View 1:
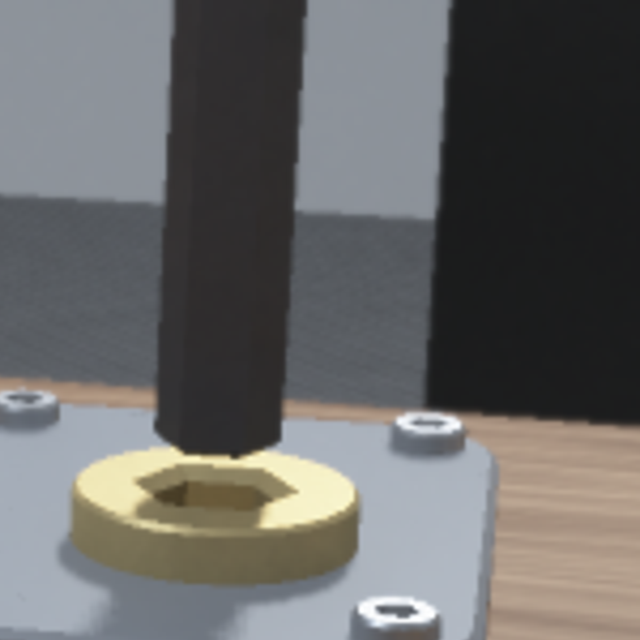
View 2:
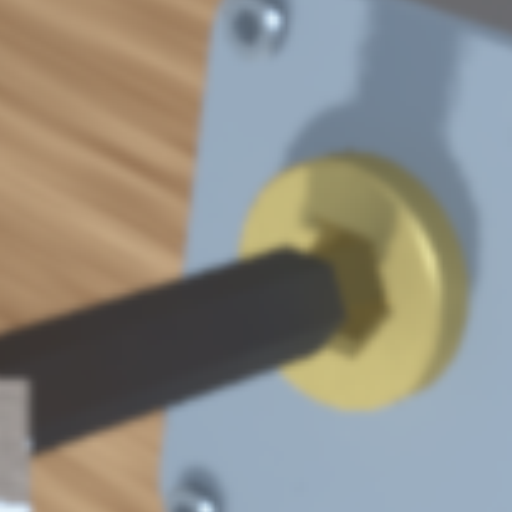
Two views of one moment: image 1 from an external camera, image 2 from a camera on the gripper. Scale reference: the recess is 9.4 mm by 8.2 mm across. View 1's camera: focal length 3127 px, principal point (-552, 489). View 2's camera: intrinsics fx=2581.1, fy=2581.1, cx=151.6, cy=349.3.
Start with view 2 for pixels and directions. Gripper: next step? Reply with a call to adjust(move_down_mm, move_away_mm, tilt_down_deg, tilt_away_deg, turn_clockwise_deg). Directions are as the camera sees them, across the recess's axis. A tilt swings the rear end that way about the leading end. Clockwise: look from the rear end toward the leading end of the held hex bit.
adjust(-0.1, -0.1, 1, 0, 0)
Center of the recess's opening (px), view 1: (214, 486)
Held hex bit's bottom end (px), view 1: (217, 443)
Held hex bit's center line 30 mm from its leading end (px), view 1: (238, 19)
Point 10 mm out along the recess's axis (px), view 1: (220, 349)
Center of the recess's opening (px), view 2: (333, 287)
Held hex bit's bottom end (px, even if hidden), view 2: (307, 298)
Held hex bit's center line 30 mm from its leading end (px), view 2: (29, 390)
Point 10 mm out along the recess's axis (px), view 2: (250, 317)
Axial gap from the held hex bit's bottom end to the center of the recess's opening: 3.2 mm
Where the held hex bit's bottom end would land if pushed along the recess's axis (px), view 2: (333, 288)
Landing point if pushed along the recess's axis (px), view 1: (215, 485)
